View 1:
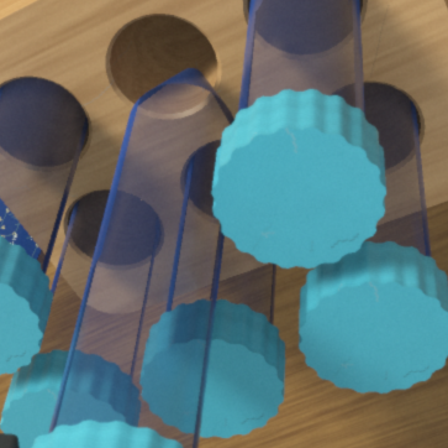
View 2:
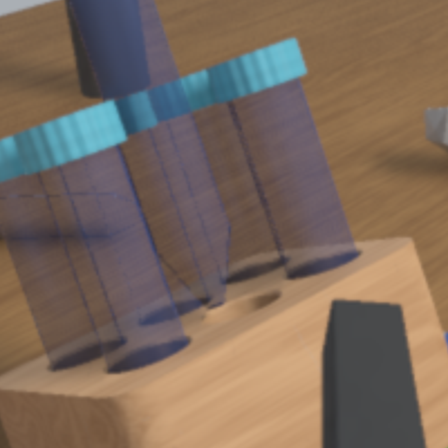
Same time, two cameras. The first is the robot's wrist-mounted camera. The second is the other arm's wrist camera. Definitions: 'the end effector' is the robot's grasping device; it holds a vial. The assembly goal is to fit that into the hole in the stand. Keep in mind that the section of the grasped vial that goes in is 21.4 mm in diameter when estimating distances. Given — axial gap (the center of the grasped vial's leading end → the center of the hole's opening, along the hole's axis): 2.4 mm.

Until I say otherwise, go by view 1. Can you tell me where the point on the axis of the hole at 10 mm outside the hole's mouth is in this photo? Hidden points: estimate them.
[157, 94]
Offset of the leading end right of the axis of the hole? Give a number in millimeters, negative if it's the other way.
6
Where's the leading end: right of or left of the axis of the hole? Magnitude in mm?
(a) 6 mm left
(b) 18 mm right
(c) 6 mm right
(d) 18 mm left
c
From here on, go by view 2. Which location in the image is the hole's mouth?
[240, 306]
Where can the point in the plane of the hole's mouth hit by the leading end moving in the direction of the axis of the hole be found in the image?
[218, 314]
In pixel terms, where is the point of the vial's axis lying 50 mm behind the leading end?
[156, 132]
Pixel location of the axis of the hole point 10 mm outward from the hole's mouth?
[228, 272]
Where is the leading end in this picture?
[215, 306]
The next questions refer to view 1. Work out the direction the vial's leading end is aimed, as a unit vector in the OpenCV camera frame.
[0.10, -0.72, 0.69]
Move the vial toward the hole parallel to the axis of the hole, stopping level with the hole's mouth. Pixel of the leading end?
[193, 73]
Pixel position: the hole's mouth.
[163, 68]
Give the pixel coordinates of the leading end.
[191, 79]
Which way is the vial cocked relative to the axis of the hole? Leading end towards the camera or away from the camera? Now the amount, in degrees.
0°
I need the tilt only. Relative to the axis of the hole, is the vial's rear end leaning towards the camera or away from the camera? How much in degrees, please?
0°
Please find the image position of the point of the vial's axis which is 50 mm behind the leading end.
[163, 232]
